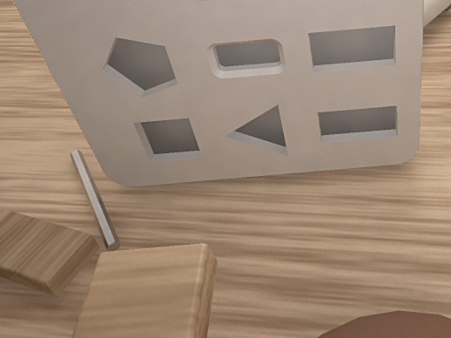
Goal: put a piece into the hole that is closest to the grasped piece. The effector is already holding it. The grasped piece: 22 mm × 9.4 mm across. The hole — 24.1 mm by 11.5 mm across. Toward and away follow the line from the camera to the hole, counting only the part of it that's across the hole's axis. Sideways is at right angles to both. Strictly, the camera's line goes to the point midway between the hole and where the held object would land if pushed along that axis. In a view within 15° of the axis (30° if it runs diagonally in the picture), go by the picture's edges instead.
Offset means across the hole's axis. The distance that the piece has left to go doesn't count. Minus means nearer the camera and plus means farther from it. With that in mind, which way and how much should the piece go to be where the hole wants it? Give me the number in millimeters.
+3.7 mm

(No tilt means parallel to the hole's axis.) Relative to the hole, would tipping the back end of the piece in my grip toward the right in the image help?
No

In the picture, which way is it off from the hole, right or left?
left

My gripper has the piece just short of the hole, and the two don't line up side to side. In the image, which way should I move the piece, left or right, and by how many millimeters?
Right, 7.5 mm

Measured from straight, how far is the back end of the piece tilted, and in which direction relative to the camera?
8°, away from the camera
